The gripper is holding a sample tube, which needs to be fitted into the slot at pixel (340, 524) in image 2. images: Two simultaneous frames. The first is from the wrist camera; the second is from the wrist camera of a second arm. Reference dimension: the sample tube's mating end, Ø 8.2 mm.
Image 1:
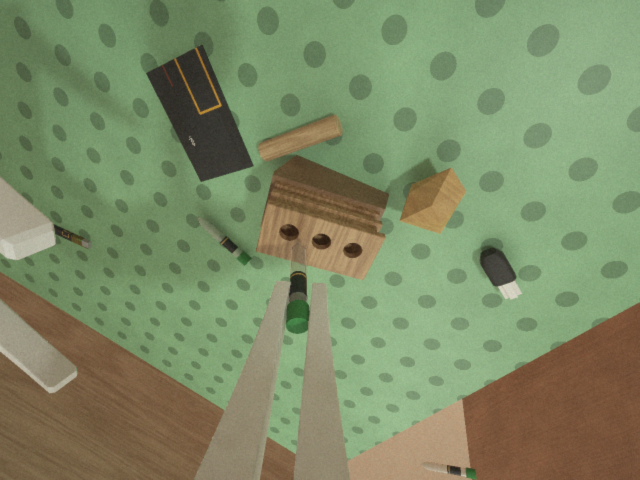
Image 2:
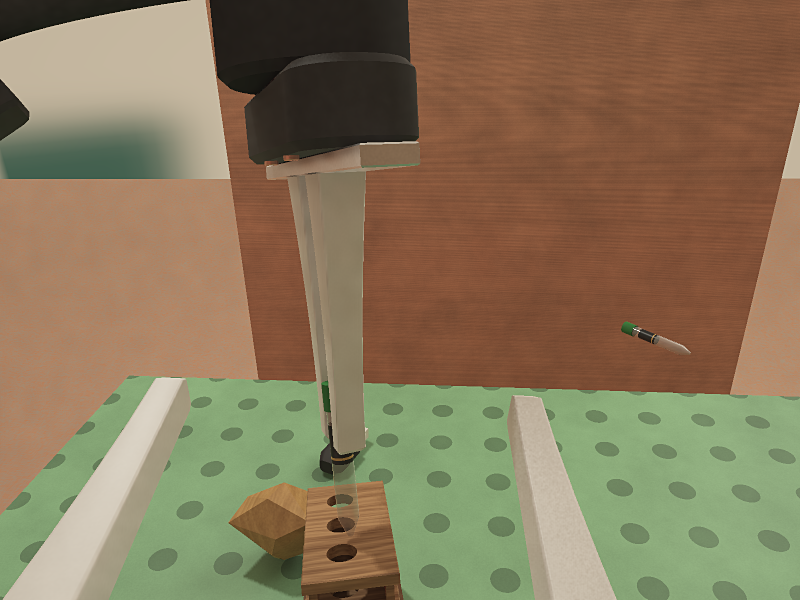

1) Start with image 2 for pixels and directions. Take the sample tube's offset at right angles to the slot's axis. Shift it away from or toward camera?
Away
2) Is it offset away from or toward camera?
Toward
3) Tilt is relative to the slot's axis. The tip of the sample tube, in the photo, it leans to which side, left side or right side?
right
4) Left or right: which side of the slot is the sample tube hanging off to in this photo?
right
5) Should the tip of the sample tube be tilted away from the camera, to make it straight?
Yes
